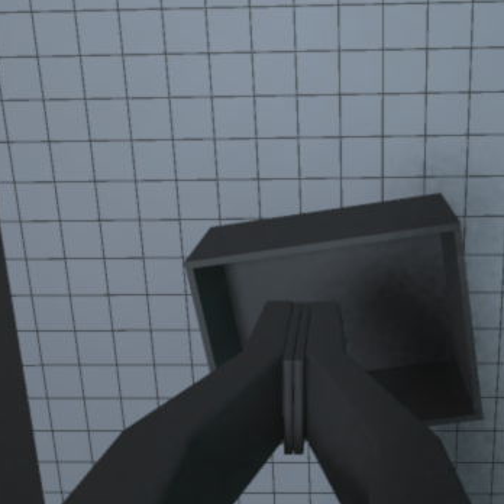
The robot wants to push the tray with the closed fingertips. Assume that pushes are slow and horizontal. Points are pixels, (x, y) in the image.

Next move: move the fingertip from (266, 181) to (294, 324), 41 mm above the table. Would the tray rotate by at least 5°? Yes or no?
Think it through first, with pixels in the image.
In the image, it goes mostly down.
The center of mass is at (338, 311). Projected to the push's height, it's at (338, 326).
The push's line passes left of the center of mass.
Pushing down, left of the center of mass, turns it counterclockwise.
Answer: Yes
